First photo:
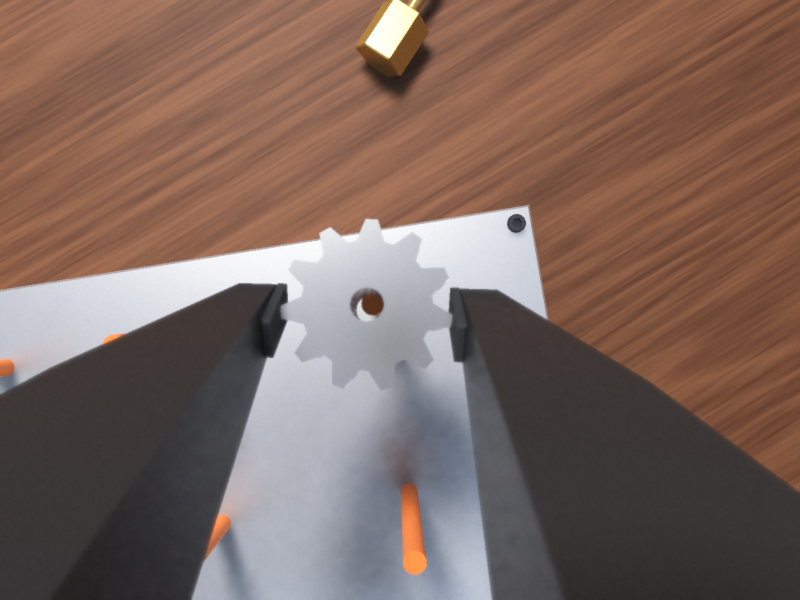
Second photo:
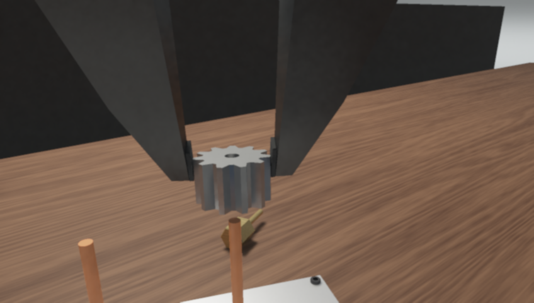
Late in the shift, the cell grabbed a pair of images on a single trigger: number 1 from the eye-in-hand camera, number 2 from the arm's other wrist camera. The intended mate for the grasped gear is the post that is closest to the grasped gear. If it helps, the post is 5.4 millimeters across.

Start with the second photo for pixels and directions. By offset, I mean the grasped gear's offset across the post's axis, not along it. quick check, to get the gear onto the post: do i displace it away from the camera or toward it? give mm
away from the camera, 1.5 mm
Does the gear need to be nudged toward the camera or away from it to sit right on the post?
Away from it
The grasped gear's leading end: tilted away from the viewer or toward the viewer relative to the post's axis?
toward
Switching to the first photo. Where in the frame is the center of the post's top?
(372, 303)
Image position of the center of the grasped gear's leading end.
(371, 309)
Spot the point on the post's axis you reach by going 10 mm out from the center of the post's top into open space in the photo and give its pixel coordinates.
(371, 303)
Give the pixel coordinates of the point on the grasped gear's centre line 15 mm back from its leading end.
(368, 305)
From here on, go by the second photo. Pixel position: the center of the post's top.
(234, 220)
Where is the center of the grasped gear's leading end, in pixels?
(233, 198)
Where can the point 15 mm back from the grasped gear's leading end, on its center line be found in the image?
(232, 165)
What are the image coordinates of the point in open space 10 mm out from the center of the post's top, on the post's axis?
(233, 199)
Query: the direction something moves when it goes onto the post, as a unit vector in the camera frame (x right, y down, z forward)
[0.01, 0.95, 0.33]
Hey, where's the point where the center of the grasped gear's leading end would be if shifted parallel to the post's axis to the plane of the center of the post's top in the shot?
(234, 222)
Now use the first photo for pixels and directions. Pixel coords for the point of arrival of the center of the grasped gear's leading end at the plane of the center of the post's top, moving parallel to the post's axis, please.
(372, 310)
